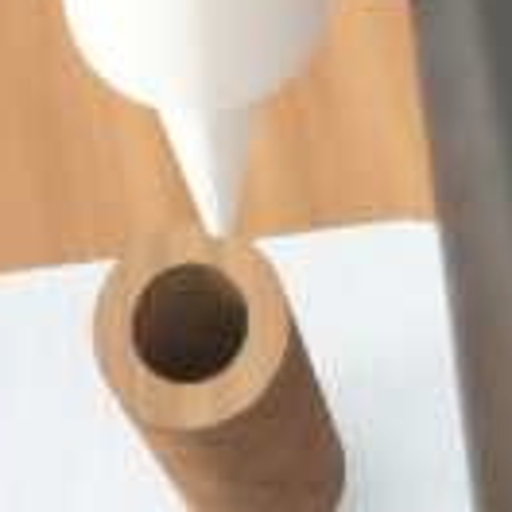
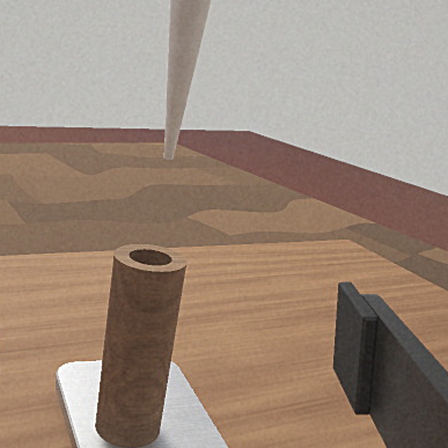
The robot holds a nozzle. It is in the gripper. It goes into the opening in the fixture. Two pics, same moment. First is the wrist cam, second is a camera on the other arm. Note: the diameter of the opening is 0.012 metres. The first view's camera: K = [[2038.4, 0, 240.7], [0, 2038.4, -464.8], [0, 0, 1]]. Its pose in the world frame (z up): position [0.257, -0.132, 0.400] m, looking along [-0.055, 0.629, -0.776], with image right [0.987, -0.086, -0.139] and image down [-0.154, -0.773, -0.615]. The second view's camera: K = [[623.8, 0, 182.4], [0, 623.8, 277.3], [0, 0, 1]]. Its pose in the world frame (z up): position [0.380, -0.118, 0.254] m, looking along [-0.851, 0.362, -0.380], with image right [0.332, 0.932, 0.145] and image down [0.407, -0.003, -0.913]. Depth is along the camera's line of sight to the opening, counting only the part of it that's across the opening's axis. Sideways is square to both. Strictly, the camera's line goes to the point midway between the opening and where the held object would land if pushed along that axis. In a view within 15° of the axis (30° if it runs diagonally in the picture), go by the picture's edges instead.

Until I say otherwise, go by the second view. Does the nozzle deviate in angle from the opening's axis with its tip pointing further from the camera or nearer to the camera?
Further
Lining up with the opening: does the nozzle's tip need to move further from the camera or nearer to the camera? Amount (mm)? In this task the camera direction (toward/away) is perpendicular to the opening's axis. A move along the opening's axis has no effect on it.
Further, 7 mm
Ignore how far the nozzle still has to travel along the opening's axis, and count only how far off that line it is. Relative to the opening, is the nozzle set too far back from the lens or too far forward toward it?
Too far forward toward the lens, 7 mm.
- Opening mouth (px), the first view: [189, 322]
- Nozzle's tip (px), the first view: [220, 223]
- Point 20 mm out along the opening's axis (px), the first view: [155, 254]
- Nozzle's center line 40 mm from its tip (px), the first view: [205, 45]
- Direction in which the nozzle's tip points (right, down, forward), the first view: [0.02, 0.60, 0.80]
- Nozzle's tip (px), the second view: [168, 158]
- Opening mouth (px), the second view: [150, 257]
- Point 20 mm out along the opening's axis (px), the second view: [160, 186]
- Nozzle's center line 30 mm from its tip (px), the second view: [186, 30]
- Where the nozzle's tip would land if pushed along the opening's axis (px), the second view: [153, 267]
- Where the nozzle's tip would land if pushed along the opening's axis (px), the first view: [263, 327]
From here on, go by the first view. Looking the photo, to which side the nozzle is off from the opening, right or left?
Right
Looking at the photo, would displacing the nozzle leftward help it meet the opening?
Yes
